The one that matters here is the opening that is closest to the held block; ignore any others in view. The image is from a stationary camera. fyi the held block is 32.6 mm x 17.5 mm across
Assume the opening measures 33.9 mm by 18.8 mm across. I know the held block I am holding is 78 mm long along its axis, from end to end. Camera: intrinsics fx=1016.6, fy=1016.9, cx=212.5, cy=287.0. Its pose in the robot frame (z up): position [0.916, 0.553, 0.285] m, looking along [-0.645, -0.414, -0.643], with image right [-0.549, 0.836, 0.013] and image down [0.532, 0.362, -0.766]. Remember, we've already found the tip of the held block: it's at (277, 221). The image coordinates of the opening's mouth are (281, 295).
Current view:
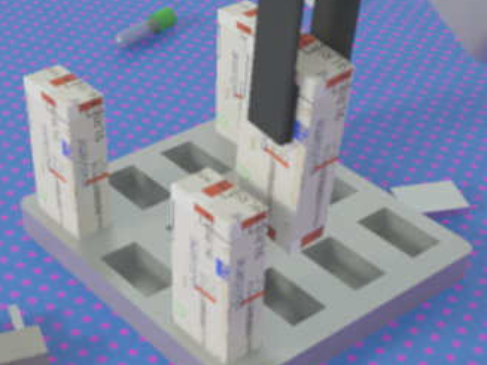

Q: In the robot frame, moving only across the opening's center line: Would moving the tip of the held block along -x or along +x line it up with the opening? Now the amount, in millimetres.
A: -x, 6 mm
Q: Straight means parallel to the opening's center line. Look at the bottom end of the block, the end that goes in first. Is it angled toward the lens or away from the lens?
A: away
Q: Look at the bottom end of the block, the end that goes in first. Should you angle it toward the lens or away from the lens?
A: toward
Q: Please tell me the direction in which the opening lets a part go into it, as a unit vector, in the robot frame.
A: [0.00, 0.00, -1.00]
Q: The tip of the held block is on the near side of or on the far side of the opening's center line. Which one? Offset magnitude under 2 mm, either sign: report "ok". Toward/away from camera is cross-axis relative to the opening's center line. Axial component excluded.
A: Near side
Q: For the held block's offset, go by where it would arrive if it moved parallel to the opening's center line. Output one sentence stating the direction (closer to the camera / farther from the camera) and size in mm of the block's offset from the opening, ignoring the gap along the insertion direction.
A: The block is 5 mm closer to the camera.
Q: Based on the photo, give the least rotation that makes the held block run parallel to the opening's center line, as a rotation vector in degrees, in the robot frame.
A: [6, -6, 0]
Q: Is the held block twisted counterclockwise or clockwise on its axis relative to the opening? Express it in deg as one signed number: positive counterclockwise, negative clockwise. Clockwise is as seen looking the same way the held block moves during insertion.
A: 0
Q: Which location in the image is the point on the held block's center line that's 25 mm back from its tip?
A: (284, 172)
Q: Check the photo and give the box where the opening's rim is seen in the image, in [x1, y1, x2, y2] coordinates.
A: [237, 266, 327, 326]
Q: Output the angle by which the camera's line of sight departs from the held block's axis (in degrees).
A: 46 degrees
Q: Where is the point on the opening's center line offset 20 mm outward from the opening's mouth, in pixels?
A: (284, 257)
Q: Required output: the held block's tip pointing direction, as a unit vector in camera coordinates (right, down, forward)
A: [-0.05, 0.67, 0.74]
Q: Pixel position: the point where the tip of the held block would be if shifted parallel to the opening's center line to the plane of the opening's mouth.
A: (272, 302)
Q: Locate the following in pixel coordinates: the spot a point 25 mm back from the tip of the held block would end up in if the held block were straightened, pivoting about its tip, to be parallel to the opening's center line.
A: (281, 166)
